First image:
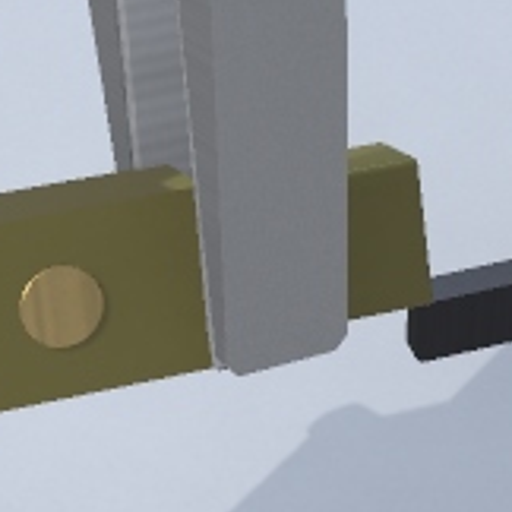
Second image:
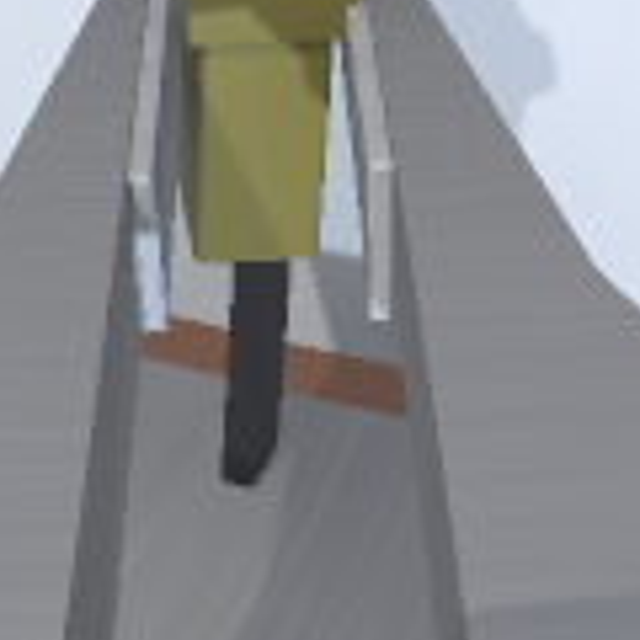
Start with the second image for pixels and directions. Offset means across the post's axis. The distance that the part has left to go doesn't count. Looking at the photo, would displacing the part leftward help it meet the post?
No

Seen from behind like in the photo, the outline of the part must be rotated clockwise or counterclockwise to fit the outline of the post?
clockwise

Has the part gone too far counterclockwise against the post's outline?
Yes

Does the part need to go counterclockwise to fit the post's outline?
No

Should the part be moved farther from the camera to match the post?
Yes

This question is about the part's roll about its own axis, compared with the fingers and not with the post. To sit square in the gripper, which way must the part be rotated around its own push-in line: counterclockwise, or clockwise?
It must be rotated clockwise, by 8 degrees.

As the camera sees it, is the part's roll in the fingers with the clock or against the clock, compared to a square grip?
against the clock

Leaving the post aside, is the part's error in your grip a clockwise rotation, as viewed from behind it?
No
